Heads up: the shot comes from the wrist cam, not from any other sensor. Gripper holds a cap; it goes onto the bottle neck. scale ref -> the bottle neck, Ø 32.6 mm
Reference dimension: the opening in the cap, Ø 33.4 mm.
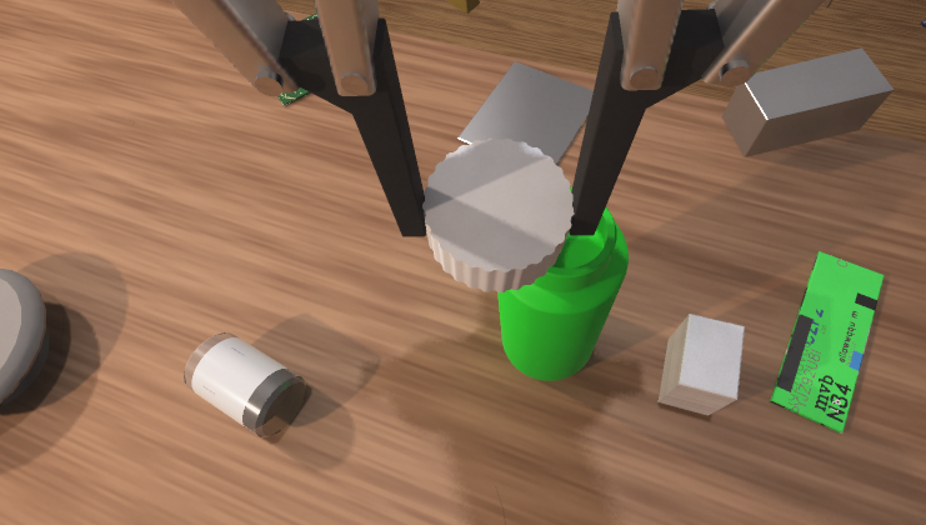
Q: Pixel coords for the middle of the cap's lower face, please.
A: [495, 227]
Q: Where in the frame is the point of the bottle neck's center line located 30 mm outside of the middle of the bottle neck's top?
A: [573, 172]
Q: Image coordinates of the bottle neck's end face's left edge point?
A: [514, 228]
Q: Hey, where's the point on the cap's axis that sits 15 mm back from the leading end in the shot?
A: [498, 202]
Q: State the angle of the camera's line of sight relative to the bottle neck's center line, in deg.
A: 30°
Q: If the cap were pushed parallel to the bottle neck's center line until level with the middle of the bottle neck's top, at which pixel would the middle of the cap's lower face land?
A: [497, 253]
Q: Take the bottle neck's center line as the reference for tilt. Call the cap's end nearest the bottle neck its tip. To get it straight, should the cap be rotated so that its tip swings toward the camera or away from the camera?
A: Toward the camera
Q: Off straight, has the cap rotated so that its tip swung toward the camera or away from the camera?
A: Away from the camera
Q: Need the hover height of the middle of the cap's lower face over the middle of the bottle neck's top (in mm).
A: 15.5 mm
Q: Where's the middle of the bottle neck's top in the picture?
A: [564, 230]
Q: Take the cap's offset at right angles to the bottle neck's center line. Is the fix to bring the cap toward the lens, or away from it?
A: Away from the lens, 9.0 mm.
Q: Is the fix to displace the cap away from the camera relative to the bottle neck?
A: Yes
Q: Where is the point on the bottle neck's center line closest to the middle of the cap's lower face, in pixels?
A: [568, 202]
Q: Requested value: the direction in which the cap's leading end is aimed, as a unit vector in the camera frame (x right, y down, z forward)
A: [0.00, 0.35, 0.94]
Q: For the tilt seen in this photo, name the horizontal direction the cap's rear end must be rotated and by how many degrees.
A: Left, 5°
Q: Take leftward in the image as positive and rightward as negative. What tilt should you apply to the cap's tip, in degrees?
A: -5°
